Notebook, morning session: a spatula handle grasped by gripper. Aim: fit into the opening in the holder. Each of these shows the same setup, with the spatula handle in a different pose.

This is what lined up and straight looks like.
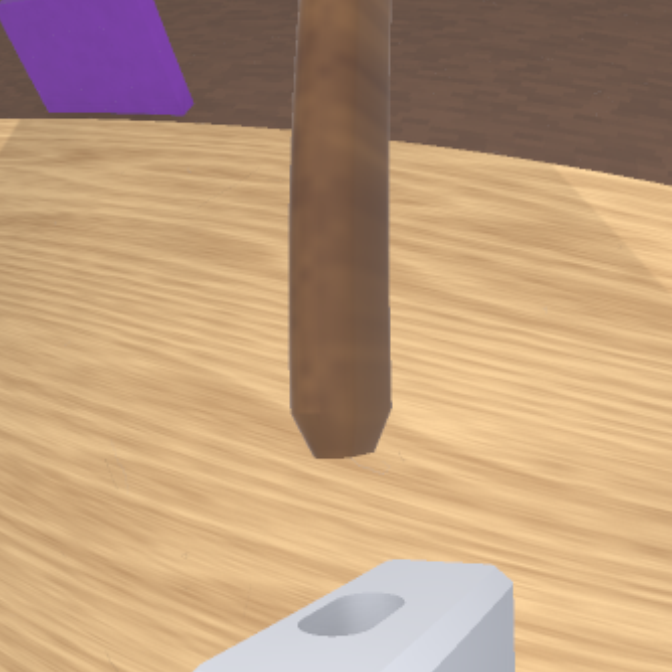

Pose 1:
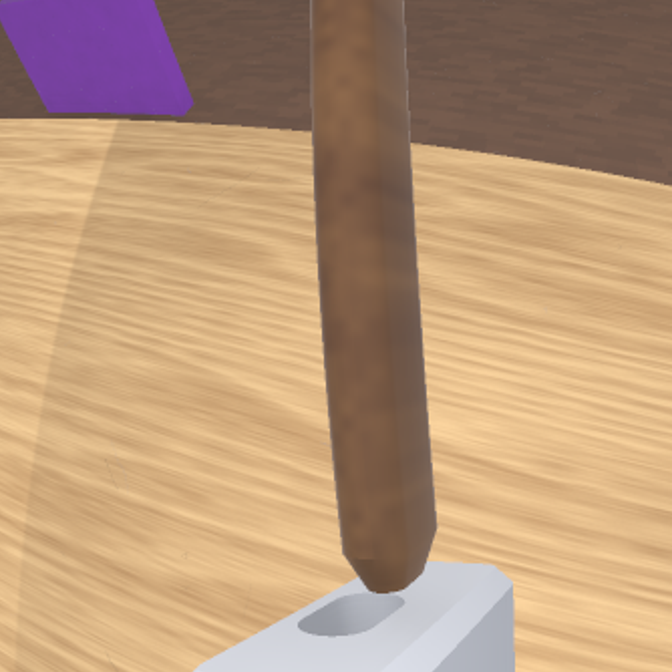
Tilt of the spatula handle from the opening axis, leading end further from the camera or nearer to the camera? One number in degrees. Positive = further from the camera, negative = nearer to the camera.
3
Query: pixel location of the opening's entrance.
[353, 612]

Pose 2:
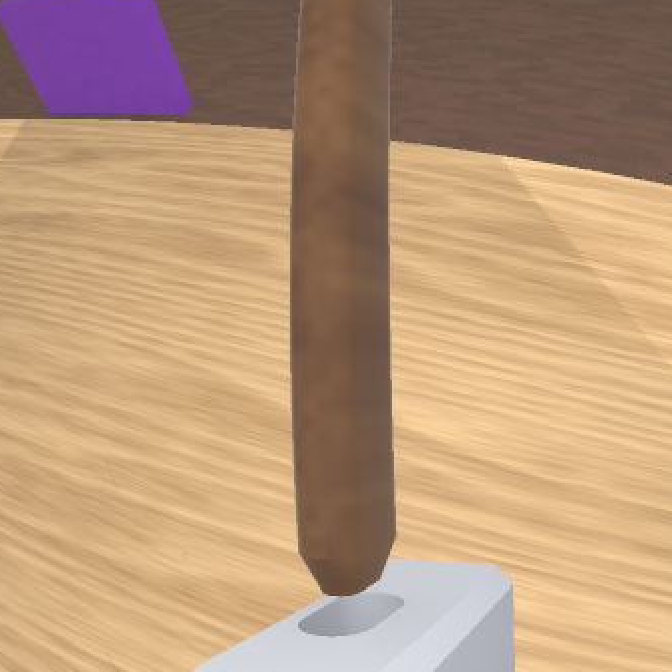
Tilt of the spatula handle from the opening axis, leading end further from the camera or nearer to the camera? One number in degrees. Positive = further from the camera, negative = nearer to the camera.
0
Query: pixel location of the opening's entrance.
[353, 612]

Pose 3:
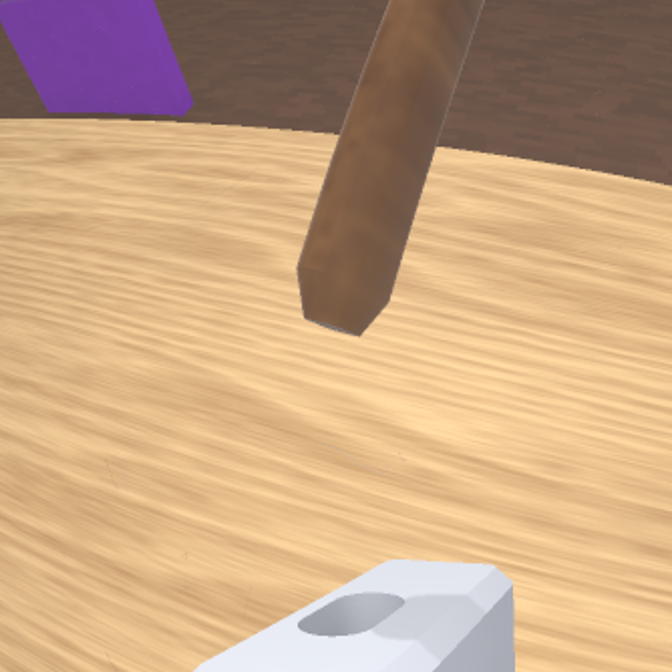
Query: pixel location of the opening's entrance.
[353, 612]

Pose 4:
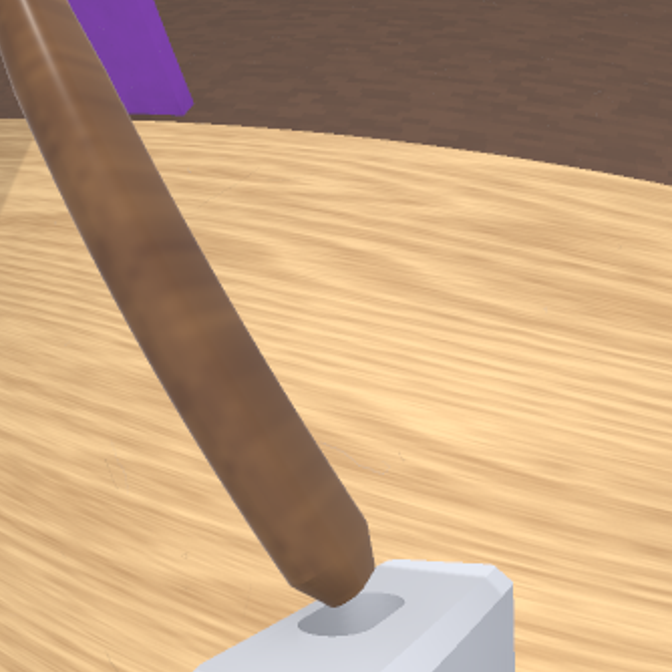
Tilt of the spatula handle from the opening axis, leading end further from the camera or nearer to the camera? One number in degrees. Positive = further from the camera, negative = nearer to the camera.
0
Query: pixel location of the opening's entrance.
[353, 612]
